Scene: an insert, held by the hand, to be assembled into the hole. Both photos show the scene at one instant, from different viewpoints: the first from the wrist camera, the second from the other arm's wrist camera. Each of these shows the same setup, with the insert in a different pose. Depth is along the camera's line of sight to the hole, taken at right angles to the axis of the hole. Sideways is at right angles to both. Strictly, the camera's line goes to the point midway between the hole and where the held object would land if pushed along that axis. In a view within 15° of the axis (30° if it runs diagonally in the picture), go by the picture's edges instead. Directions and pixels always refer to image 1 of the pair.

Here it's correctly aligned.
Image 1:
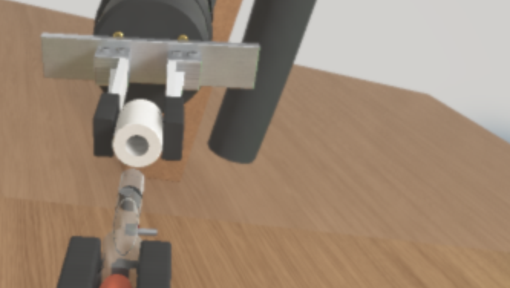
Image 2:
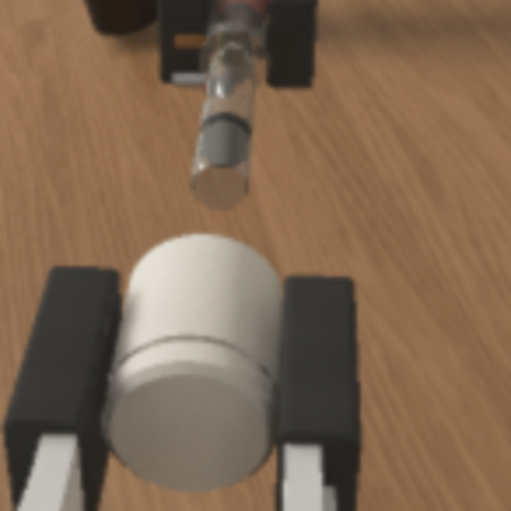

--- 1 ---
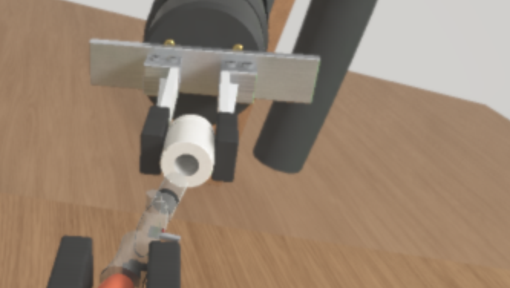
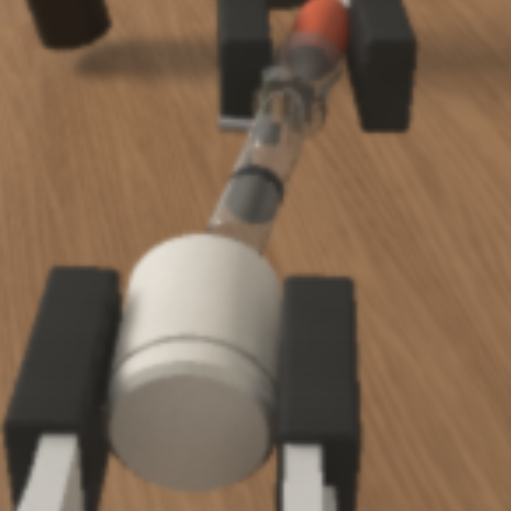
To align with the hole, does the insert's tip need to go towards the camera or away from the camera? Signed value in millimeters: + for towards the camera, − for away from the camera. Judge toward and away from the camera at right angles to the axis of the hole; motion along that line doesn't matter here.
0.7
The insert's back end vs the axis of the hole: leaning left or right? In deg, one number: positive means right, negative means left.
-10
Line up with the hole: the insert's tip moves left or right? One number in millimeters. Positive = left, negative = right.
-2.6
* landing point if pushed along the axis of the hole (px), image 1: x=179, y=165

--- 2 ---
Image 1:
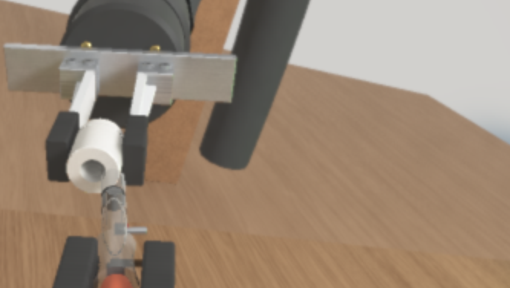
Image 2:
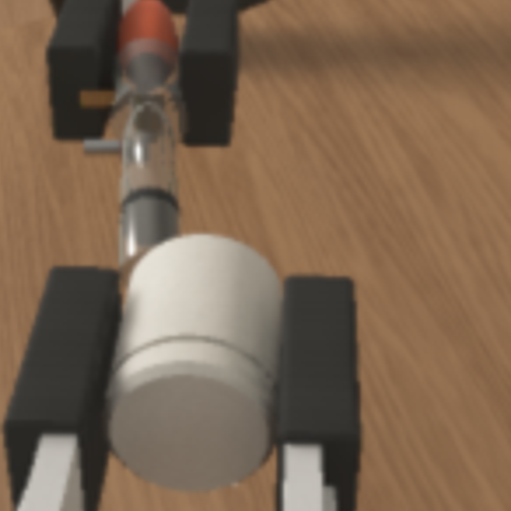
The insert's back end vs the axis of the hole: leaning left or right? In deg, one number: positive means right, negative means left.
7
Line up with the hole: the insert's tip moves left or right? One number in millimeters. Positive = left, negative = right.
7.0
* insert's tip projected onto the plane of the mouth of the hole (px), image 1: x=113, y=172

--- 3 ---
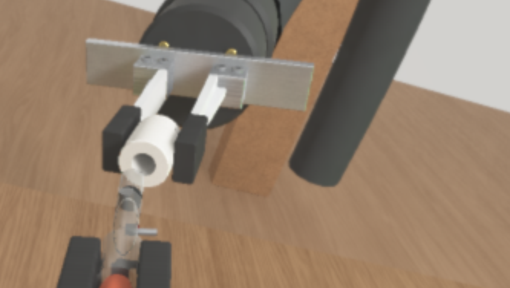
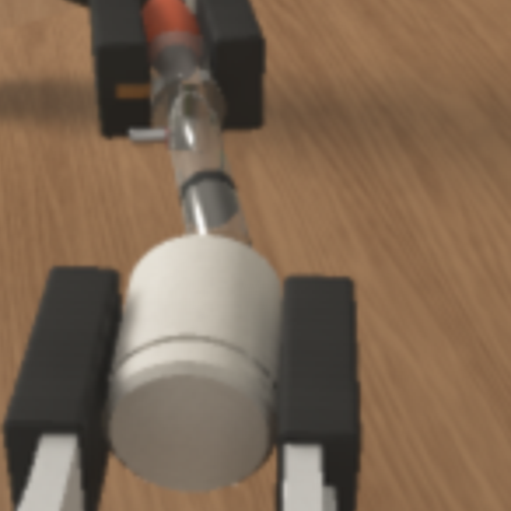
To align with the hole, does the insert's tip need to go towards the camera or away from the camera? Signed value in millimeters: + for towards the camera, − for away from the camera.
1.0
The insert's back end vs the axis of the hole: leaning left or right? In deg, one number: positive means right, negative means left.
11
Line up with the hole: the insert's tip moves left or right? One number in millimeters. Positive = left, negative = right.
-1.0
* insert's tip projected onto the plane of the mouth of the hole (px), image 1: x=139, y=165

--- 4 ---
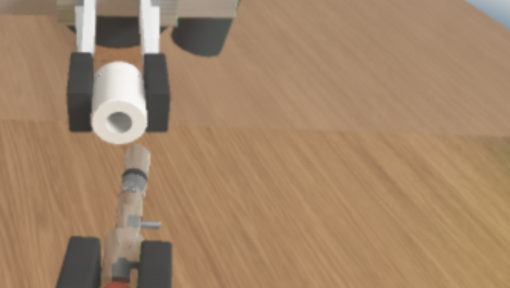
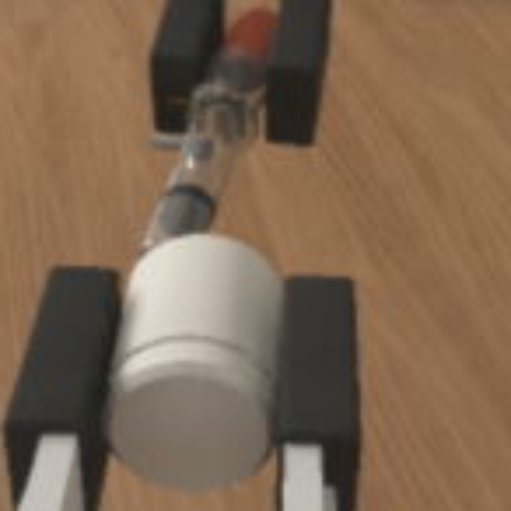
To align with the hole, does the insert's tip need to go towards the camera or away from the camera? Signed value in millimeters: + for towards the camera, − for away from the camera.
4.2
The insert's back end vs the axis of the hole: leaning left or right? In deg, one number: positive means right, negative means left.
-7
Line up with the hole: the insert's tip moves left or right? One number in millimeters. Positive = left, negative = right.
6.0
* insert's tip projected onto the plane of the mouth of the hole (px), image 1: x=137, y=132

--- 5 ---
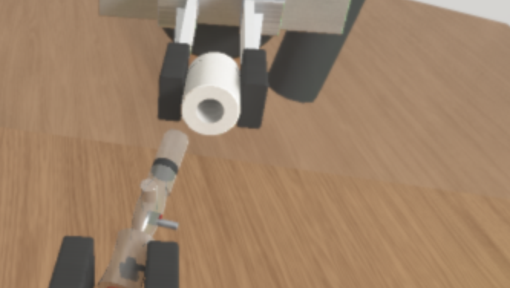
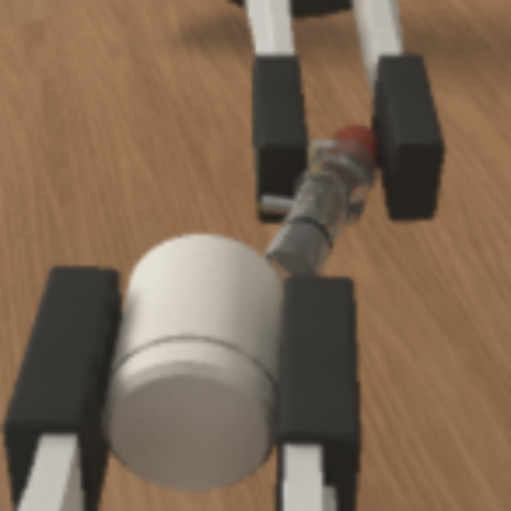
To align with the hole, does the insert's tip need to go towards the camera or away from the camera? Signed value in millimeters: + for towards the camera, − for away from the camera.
4.7
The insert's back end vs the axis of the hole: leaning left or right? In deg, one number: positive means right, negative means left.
-9
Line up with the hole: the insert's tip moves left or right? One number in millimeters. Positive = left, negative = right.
-9.3
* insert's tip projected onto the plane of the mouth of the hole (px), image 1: x=179, y=120
